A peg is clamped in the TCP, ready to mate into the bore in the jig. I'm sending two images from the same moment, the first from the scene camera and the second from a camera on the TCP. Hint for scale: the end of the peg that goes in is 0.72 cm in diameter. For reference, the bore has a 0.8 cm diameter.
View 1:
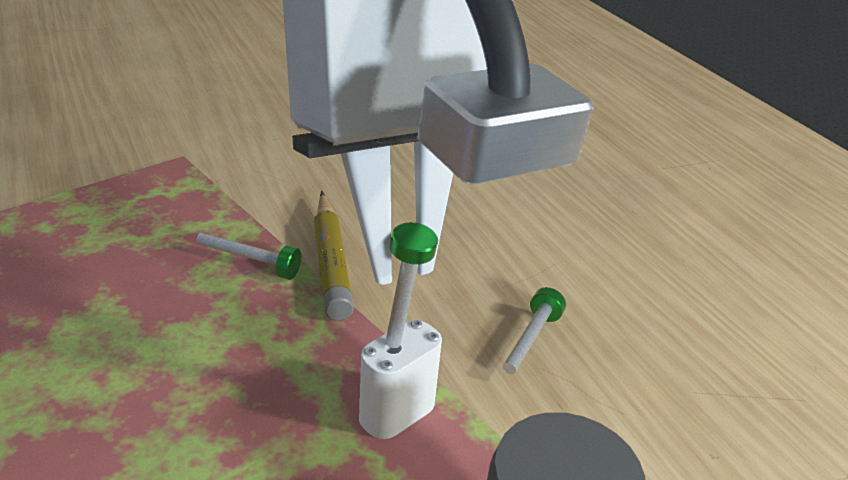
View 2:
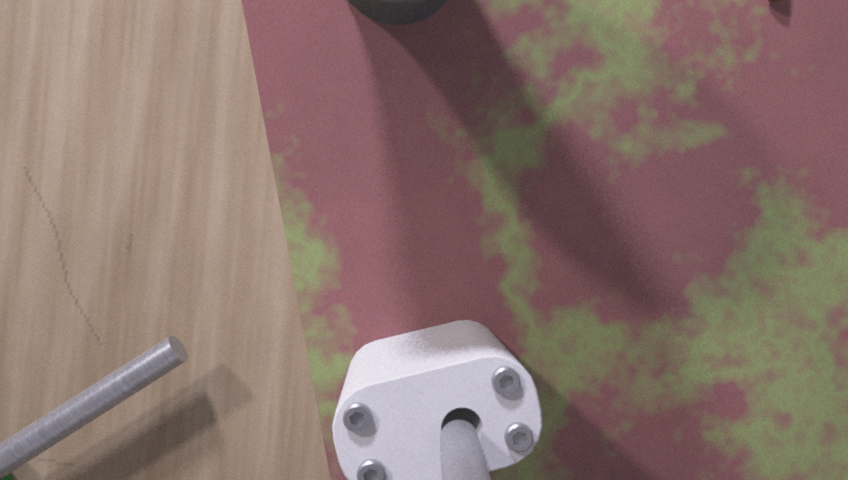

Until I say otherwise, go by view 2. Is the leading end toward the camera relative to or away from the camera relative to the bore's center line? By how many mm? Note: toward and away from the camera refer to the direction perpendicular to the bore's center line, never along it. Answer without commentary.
away, 1.1 mm
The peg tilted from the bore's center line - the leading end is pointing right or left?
right
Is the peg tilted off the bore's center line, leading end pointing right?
yes
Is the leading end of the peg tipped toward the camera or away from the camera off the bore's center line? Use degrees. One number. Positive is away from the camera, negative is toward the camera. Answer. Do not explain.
6.0
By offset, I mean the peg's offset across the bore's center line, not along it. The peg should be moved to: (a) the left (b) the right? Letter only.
b
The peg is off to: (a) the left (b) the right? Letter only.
a
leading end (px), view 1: (393, 342)
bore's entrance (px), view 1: (393, 347)
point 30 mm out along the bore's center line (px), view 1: (396, 297)
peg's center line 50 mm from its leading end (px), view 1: (410, 258)
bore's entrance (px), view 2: (461, 428)
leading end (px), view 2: (459, 439)
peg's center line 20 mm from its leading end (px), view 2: (464, 472)
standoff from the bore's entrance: 1.9 mm
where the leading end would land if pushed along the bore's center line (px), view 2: (457, 435)
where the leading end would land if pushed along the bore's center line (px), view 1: (392, 345)
